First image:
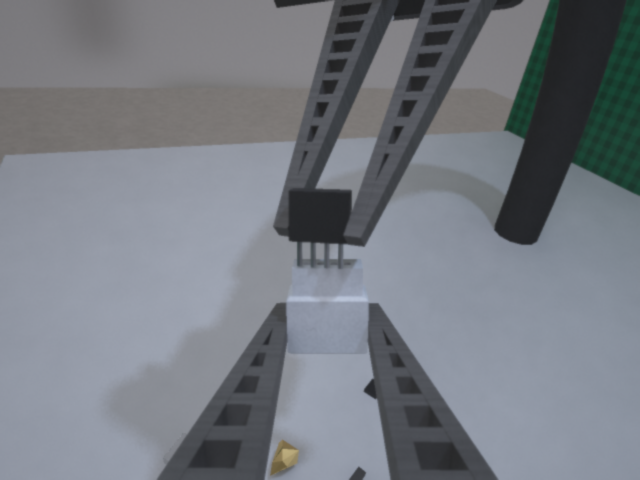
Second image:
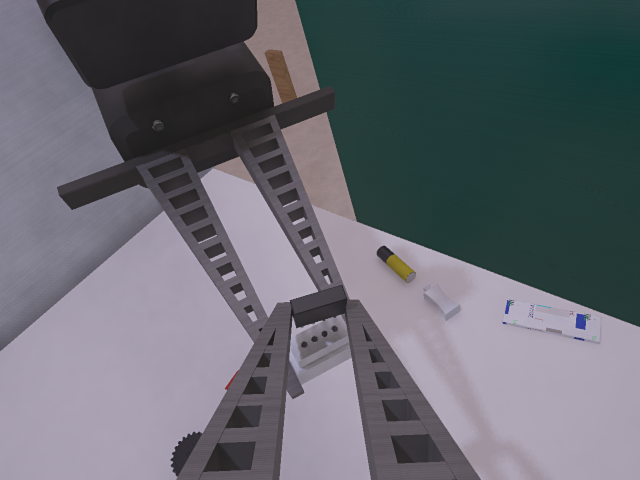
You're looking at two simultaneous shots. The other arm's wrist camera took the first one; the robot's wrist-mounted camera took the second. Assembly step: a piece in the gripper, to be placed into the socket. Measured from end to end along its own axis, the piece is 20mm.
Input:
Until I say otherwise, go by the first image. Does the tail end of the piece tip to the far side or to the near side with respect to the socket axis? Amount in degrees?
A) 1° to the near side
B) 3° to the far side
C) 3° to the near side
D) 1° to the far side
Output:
B
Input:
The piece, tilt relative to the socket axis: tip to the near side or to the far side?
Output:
Near side
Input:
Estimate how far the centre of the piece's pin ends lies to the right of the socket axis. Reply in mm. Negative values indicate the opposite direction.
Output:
-2
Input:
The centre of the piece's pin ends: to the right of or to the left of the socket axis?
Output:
Left
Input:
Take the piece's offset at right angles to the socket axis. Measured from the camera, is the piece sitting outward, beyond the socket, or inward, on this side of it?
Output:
Inward
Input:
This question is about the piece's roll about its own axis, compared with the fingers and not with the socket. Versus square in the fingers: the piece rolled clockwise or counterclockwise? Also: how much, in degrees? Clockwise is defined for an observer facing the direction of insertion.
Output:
15° counterclockwise
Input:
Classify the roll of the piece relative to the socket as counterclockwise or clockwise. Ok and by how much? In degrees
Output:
10° clockwise
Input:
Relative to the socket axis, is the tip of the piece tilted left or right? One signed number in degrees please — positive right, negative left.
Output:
-1
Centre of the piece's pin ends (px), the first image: [319, 267]
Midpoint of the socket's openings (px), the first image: [327, 263]
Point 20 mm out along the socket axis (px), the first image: [327, 188]
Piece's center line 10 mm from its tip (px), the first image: [320, 228]
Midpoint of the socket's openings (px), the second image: [319, 336]
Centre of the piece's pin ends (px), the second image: [318, 320]
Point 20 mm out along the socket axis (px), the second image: [318, 312]
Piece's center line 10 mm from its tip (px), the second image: [318, 310]
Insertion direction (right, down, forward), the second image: [0.01, 0.51, 0.86]
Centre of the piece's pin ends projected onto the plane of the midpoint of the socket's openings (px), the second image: [318, 321]
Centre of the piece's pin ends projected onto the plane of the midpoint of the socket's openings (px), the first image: [319, 269]
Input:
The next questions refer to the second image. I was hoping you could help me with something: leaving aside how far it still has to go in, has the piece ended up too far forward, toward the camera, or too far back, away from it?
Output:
back
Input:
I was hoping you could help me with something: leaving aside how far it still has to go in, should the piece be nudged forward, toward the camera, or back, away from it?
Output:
forward
